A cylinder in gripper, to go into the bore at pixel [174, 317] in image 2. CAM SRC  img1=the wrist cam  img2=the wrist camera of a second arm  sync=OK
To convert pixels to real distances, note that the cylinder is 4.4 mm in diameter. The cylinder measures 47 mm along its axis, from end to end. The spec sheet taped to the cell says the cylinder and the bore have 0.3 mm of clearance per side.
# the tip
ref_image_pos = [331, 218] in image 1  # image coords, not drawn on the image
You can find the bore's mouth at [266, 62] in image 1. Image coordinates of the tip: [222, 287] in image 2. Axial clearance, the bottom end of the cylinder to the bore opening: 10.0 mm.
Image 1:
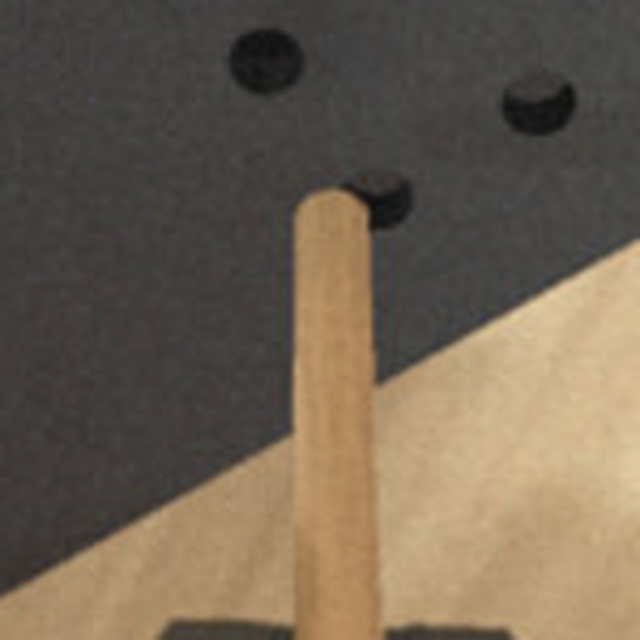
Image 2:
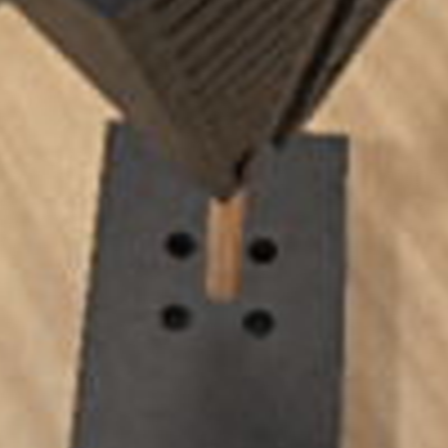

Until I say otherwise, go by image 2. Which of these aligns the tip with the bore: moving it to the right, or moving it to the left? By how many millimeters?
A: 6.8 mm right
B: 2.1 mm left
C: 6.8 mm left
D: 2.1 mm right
C
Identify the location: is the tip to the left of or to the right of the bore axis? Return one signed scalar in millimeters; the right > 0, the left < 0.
6.8
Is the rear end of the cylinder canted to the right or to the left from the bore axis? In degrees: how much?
0°
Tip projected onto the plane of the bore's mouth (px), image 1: [330, 135]
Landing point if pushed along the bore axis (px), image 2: [220, 319]
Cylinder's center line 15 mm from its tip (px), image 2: [225, 234]
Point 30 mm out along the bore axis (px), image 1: [258, 333]
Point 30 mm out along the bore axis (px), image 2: [174, 213]
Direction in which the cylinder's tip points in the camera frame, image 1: [0.00, -0.57, 0.82]
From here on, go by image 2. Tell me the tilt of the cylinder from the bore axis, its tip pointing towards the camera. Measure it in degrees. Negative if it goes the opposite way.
0
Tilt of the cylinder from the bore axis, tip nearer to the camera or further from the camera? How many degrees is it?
0°
